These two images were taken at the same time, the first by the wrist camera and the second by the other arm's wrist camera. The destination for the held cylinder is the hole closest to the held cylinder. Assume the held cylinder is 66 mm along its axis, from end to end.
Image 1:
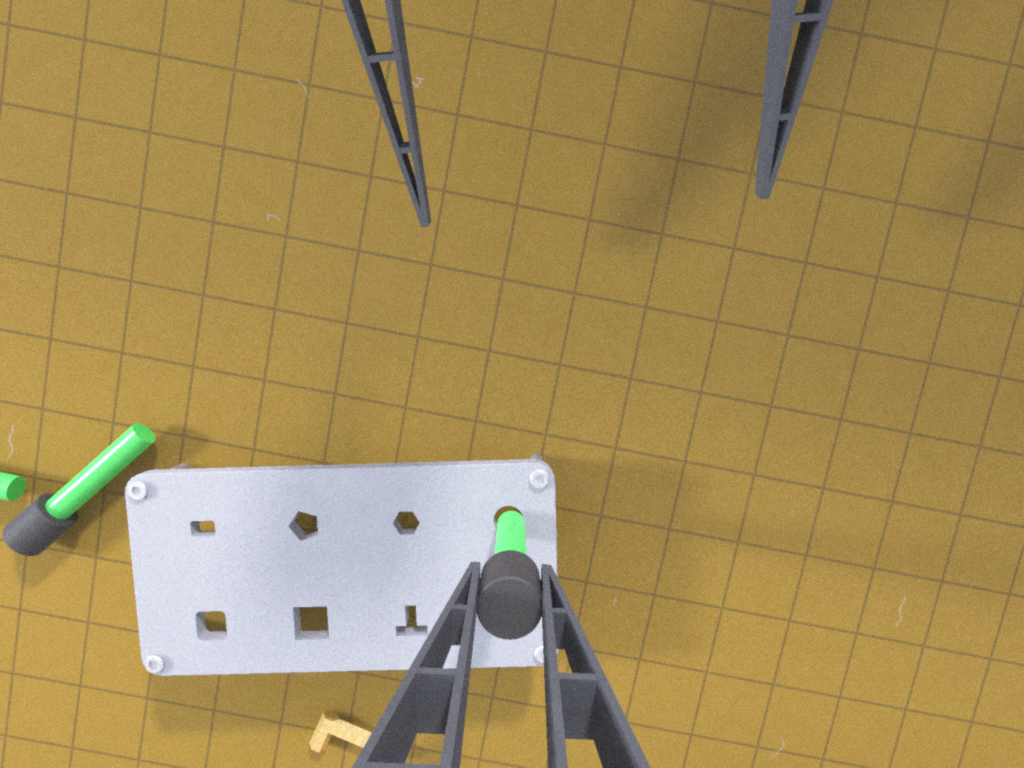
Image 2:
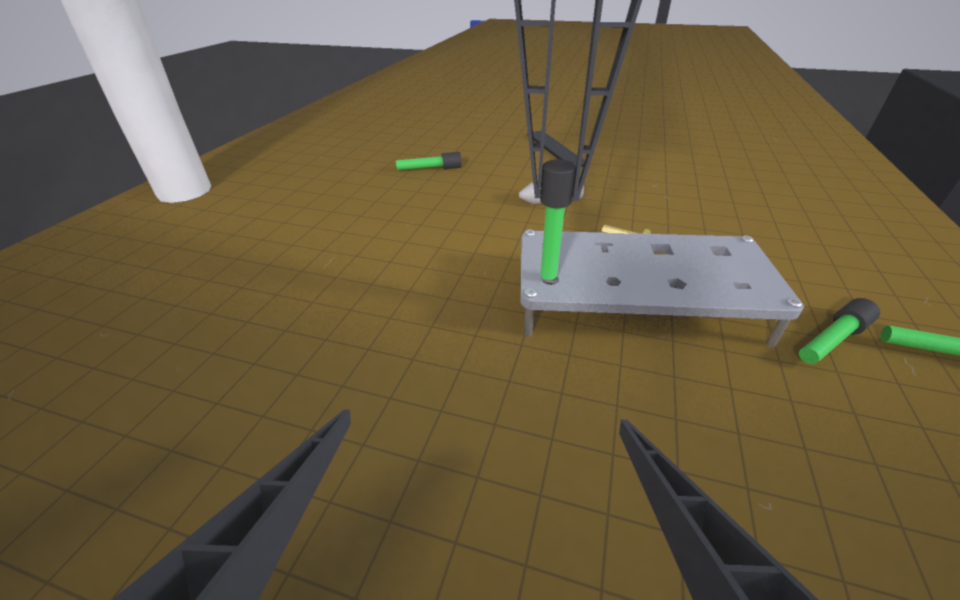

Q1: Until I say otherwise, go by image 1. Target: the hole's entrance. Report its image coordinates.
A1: x=508, y=520
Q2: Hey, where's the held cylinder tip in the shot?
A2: x=511, y=524
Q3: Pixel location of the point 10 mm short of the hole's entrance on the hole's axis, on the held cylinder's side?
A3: x=508, y=529
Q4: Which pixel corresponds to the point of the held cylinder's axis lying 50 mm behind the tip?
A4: x=510, y=583
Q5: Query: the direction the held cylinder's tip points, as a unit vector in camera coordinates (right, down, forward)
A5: [0.01, -0.11, 0.99]
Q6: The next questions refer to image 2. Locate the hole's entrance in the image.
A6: x=550, y=279
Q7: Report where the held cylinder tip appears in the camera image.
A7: x=548, y=274
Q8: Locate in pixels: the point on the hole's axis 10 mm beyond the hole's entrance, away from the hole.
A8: x=551, y=265
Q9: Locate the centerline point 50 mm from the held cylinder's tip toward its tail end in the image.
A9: x=556, y=195
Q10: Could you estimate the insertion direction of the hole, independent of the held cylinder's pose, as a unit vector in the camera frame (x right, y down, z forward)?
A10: [0.01, 0.77, 0.63]
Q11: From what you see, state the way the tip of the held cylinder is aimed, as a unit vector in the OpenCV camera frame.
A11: [0.01, 0.77, 0.63]
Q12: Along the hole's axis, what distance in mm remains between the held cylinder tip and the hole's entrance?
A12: 2.8 mm
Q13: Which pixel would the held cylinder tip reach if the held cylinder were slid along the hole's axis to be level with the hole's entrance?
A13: x=548, y=278
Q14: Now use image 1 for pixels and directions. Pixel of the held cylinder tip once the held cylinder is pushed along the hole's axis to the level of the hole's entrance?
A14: x=511, y=521
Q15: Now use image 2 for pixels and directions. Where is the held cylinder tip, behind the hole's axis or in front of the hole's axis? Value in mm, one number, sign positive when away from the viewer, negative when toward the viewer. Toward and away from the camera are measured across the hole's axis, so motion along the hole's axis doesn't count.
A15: 0.5
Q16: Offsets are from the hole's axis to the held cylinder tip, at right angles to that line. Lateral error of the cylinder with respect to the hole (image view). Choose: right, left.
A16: Left
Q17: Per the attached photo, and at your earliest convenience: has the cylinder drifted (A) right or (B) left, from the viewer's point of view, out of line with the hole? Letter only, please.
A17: B
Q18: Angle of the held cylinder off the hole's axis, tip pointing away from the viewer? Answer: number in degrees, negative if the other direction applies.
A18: 0
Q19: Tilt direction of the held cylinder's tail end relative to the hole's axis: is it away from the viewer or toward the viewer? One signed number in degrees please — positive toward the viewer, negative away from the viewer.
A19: 0
